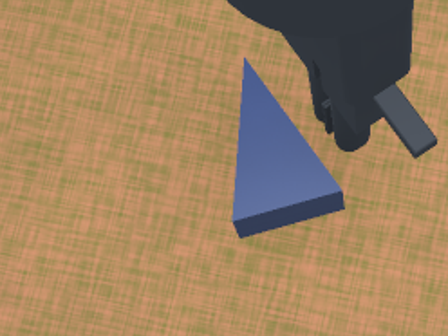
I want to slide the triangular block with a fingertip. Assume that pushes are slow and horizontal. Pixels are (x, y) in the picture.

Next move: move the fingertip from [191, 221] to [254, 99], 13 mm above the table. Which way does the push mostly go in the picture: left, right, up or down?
up

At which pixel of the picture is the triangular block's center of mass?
[275, 165]

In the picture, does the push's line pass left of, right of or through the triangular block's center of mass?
Left of it

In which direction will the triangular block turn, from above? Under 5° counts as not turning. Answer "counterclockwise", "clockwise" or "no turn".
clockwise
